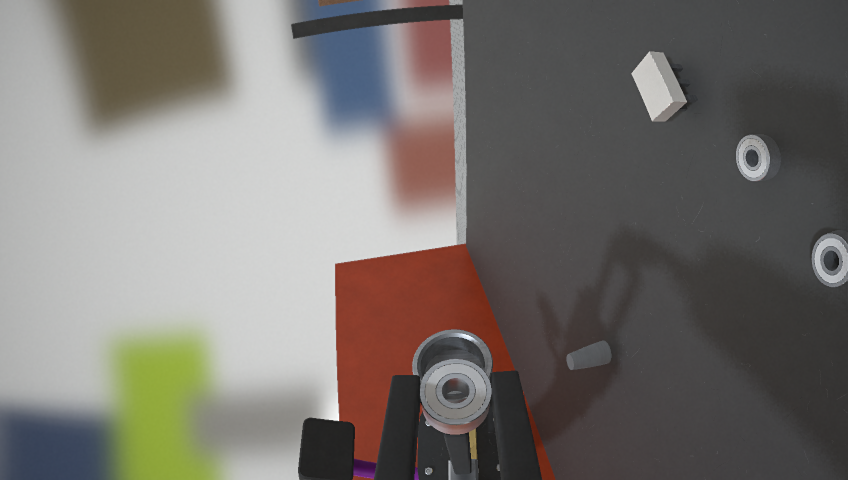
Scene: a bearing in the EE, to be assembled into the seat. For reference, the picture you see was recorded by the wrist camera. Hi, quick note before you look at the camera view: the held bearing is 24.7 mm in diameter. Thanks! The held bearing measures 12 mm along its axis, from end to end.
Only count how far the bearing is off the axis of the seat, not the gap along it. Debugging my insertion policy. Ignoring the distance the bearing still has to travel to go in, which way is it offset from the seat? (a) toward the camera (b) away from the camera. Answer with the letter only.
a
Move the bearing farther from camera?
Yes
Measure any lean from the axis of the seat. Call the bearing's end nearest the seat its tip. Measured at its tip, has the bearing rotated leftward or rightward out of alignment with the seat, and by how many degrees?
Leftward, 3°
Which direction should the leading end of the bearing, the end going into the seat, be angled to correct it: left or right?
right
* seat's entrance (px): (452, 363)
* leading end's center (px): (455, 402)
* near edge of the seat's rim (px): (457, 392)
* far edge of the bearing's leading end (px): (451, 372)
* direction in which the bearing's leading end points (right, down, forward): [0.08, 0.68, 0.72]
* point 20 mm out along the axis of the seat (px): (448, 338)
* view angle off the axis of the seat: 26 degrees
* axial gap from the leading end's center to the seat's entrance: 1.7 mm
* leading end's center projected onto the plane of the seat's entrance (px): (455, 404)
